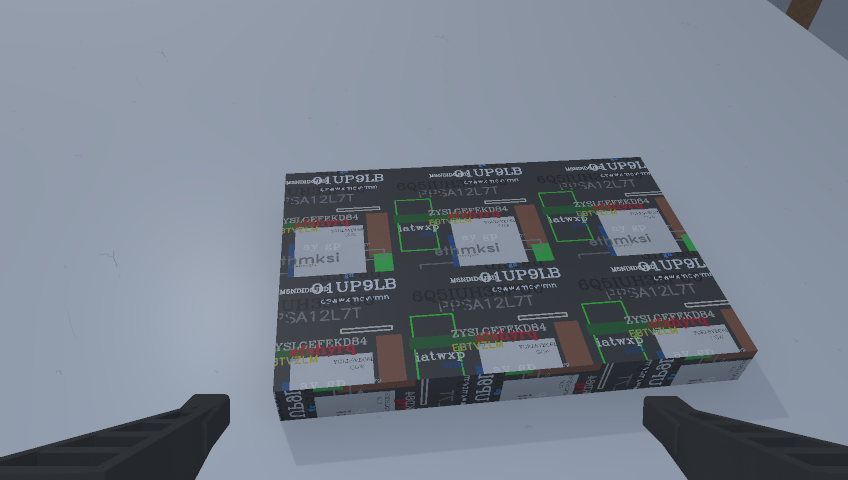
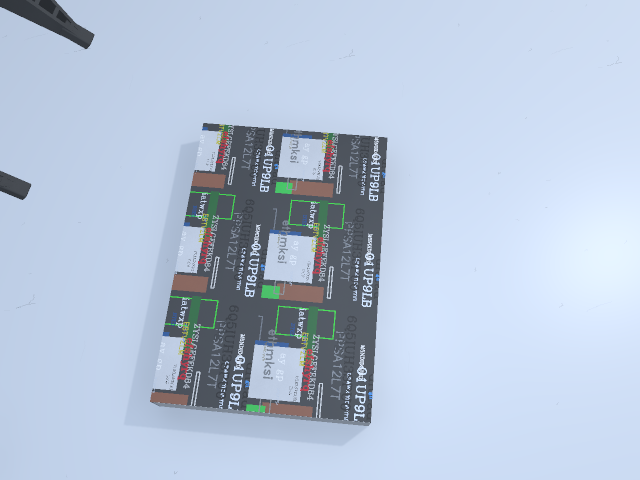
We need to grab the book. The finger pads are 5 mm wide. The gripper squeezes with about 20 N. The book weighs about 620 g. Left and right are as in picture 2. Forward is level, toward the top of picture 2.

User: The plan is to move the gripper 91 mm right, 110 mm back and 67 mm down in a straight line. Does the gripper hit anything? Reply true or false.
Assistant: false
